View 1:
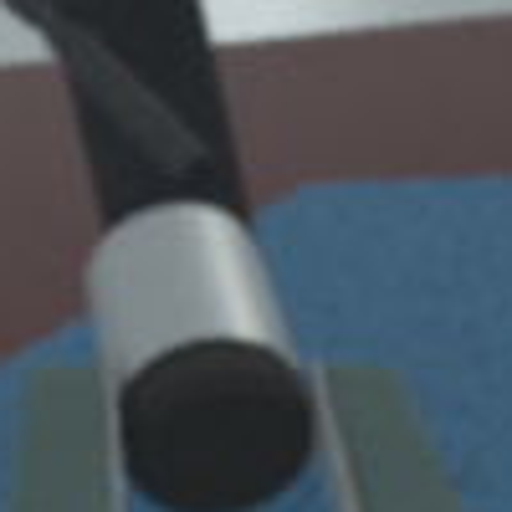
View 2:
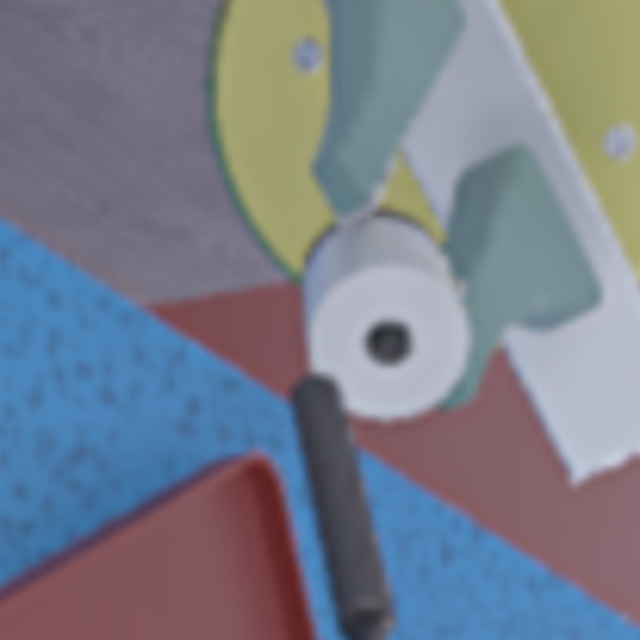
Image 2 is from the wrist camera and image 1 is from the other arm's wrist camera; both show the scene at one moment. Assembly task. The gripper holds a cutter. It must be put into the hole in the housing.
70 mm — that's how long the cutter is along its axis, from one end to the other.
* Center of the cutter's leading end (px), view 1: [199, 174]
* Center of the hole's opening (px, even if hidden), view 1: [173, 277]
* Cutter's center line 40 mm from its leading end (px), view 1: [50, 24]
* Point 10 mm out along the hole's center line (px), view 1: [156, 215]
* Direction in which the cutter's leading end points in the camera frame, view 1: [0.39, 0.43, -0.81]
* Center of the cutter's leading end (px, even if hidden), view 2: [314, 392]
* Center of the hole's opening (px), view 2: [389, 343]
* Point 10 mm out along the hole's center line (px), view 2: [396, 374]
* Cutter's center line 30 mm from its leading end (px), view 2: [364, 612]
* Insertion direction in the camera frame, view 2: [-0.02, -0.41, 0.91]
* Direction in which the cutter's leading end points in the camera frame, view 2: [-0.11, -0.65, 0.75]
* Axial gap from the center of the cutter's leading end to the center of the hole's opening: 25.2 mm
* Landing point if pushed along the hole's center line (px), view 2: [304, 309]
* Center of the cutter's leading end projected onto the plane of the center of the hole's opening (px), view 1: [246, 322]
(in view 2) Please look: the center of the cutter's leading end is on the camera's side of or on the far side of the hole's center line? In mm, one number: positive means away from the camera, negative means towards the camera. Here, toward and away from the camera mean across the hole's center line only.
-5.1
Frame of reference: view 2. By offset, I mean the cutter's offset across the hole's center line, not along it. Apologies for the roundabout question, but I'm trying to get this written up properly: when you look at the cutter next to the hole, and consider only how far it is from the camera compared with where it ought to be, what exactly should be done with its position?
Move it farther from the camera
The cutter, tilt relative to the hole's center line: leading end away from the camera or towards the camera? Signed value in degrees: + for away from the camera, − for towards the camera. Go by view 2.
-17
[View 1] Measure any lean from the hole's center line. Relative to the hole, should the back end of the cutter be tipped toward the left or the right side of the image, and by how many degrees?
Toward the right side, 17 degrees
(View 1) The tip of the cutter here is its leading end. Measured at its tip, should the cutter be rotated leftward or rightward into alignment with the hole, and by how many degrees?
Leftward, 17°
